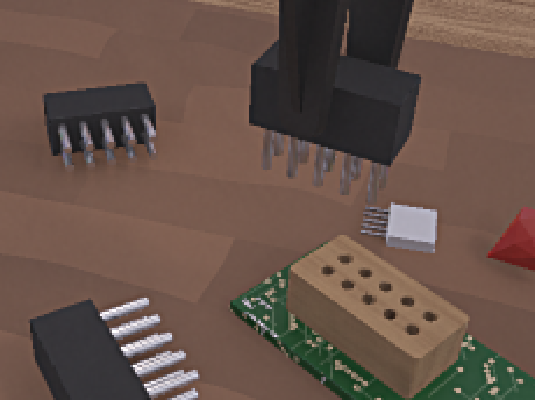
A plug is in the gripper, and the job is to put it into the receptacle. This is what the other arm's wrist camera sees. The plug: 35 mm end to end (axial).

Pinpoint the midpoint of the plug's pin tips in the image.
(323, 176)

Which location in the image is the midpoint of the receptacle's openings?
(377, 292)

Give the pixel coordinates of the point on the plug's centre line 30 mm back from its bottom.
(334, 85)

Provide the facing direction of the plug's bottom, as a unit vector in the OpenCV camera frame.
[-0.03, 0.78, 0.62]

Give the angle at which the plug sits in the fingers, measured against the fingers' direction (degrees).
0.2°

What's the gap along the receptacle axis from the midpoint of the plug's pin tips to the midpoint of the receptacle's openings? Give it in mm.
29.9 mm

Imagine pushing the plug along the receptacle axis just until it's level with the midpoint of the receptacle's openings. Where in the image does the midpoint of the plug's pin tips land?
(312, 255)

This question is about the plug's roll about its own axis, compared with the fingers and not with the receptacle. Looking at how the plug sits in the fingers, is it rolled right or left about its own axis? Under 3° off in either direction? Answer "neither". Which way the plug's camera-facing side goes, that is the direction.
right

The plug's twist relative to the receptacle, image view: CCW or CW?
CCW

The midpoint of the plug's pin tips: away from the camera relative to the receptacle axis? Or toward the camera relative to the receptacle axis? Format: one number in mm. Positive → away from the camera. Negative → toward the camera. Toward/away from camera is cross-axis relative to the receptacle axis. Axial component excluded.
11.7

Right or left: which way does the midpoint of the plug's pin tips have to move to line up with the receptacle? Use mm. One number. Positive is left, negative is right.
-20.5
